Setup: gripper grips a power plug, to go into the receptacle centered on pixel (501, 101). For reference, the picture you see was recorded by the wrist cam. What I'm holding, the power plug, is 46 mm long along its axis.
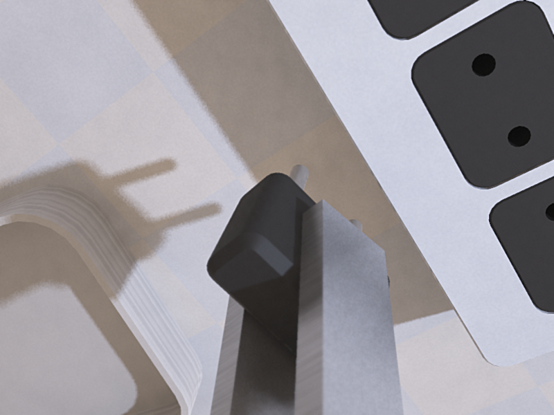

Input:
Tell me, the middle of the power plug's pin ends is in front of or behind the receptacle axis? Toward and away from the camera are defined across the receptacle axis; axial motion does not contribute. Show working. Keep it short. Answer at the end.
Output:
Tip at [327, 199], receptacle at [501, 101]
Gap along the axis ≈ 3.8 mm
Pushed straight in, it lands at [327, 192]
Its miss has a component of 48.6 px away from the viewer
Scale that way ≈ 3.97 px/mm
Offset = 48.6 / 3.97 = 12.2 mm
Answer: behind

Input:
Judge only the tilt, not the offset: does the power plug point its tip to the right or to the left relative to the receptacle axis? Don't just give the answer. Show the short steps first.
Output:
Tip at [327, 199]
30 mm back along its center line: [307, 270]
If it were straight, that would be at [321, 264]
The difference has a component of 14.8 px to the left
At about 4.96 px/mm, that's 14.8 / 4.96 = 3.0 mm
Its back end leans asin(3.0 / 30) = 6° that way, so its tip points to the right
Answer: right

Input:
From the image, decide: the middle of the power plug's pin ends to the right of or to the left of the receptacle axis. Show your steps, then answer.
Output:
Tip at [327, 199], receptacle at [501, 101]
Gap along the axis ≈ 3.8 mm
Pushed straight in, it lands at [327, 192]
Its miss has a component of 189.3 px to the left
Scale that way ≈ 4.38 px/mm
Offset = 189.3 / 4.38 = 43.2 mm
Answer: left

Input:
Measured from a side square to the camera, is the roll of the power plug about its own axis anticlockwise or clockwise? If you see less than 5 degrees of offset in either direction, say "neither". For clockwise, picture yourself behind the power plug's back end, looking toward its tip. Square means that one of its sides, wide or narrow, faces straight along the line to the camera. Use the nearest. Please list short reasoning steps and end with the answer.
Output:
Across its tip, its midline runs from [294, 165] to [359, 231]
Square to the camera, that would run from [280, 186] to [374, 211]
So it's rolled about 34° clockwise
Answer: clockwise

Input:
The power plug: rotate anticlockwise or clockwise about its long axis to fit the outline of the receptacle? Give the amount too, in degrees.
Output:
clockwise, 12 degrees

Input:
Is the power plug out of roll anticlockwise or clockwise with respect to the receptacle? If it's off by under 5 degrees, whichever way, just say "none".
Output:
anticlockwise

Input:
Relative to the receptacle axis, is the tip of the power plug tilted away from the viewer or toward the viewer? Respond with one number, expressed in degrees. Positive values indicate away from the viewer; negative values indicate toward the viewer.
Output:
-2

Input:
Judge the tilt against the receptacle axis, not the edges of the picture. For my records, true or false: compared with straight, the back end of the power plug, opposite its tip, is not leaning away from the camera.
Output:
False
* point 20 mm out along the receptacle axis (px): [523, 131]
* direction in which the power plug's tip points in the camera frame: [0.20, -0.49, 0.85]
